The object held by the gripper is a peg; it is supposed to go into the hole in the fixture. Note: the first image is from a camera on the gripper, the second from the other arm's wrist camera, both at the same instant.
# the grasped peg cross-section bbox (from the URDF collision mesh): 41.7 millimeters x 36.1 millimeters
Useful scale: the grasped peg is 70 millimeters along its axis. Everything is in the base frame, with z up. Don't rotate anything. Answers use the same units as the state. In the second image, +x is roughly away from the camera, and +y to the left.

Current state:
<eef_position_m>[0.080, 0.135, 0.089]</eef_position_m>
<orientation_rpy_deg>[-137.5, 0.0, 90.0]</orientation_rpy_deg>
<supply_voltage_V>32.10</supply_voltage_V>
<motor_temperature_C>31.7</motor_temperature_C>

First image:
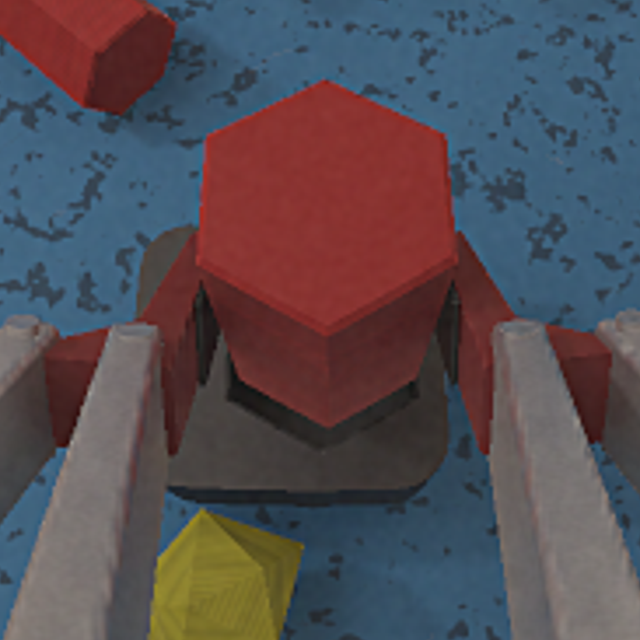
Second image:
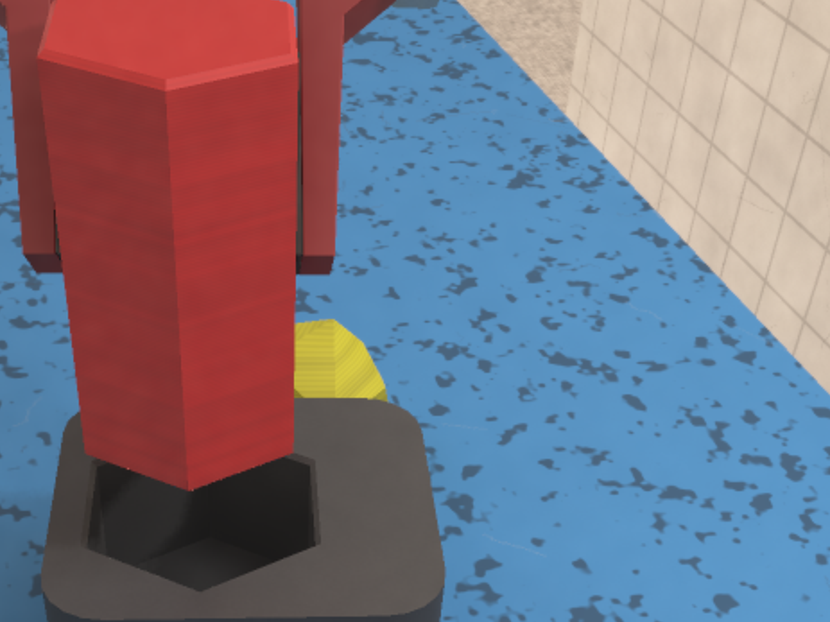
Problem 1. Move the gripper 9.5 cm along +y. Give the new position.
[0.080, 0.230, 0.089]
